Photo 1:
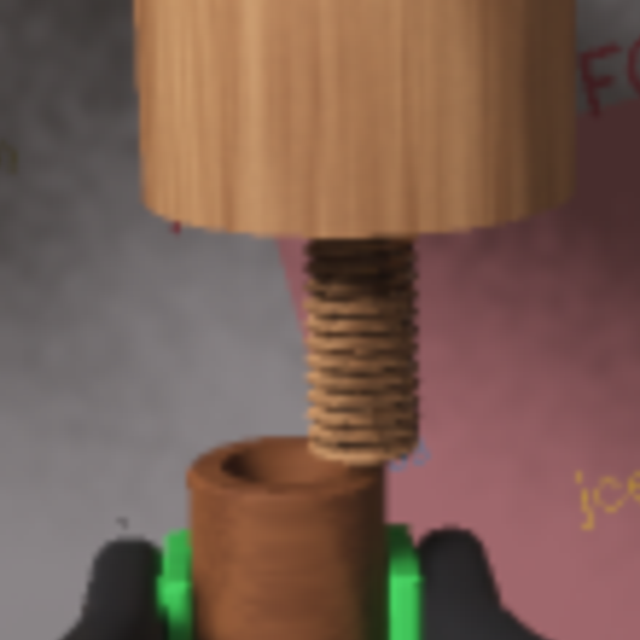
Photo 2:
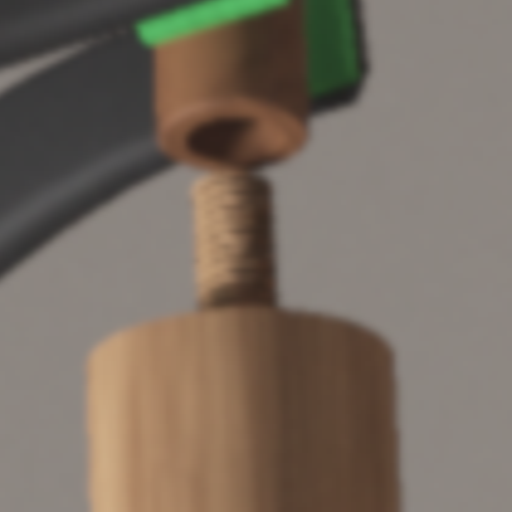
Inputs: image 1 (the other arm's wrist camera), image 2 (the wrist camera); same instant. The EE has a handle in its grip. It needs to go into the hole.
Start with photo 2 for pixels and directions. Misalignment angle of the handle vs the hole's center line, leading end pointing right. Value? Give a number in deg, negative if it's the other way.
0

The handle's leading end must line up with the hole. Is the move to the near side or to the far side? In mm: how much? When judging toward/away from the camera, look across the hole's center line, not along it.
near side, 6.1 mm

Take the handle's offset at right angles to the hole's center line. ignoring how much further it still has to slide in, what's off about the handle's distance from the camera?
it's too far

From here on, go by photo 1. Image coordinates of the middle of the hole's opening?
x=286, y=463

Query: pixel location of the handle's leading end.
x=364, y=448

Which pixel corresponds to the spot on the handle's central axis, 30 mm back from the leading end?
x=354, y=8

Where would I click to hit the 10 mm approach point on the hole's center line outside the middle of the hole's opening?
x=281, y=325

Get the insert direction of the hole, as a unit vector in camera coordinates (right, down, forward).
[0.02, 0.94, 0.35]

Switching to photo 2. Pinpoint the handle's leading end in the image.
x=233, y=187

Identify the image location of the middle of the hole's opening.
x=234, y=140

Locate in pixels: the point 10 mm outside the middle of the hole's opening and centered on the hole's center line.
x=238, y=241

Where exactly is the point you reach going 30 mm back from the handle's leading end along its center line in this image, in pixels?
x=246, y=490

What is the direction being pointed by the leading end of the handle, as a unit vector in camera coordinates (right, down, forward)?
[-0.04, -0.98, 0.18]

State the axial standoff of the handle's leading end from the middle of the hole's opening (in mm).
1.8 mm

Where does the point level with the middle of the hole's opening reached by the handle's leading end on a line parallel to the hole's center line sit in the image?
x=232, y=170

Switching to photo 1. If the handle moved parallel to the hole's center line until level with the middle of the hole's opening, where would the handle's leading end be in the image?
x=365, y=472
